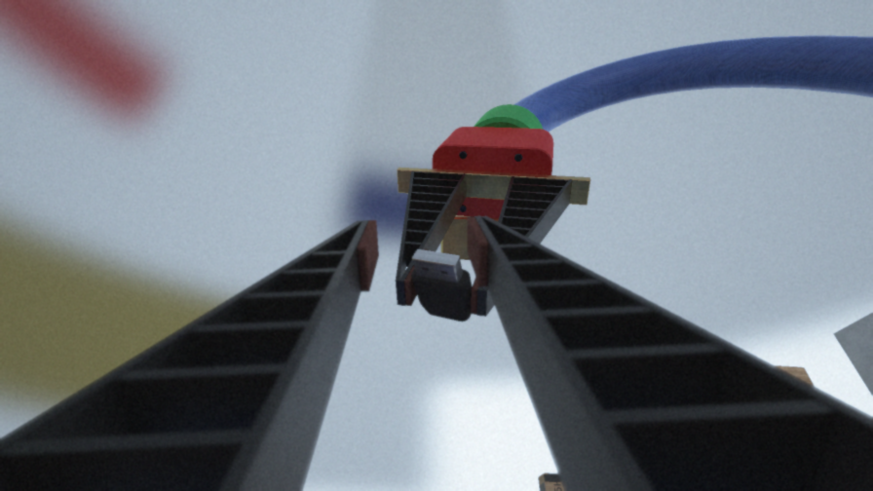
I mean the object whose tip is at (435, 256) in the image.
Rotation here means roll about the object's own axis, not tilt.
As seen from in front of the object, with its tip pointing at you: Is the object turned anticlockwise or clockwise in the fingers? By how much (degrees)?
Clockwise, 10°
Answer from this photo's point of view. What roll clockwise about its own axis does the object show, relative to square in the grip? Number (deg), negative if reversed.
10
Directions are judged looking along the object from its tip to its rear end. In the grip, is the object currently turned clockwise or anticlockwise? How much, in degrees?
Clockwise, 10°
